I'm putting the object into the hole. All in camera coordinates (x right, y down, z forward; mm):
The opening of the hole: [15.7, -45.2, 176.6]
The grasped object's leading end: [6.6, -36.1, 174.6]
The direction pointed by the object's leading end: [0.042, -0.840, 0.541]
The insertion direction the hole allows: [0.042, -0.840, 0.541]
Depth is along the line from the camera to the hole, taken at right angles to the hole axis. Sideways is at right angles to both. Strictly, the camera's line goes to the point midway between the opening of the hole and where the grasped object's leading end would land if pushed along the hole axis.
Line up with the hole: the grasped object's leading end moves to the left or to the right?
Right
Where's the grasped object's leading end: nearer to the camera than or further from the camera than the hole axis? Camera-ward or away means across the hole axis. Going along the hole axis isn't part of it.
Further
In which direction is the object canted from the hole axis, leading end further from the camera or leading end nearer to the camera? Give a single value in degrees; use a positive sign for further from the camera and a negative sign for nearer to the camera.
0
